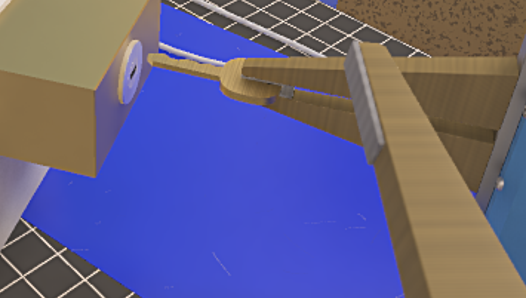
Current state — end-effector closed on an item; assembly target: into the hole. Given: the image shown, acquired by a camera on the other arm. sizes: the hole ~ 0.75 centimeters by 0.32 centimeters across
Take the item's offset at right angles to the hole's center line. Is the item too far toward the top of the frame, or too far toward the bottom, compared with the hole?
Too far toward the top
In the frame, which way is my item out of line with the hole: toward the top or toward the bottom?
top
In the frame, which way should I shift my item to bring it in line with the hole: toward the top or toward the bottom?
bottom
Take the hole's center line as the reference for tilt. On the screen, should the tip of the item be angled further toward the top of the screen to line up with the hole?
No
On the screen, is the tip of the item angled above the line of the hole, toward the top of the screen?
Yes
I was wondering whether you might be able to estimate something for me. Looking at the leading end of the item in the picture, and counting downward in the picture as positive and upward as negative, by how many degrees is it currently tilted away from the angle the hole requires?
-2°
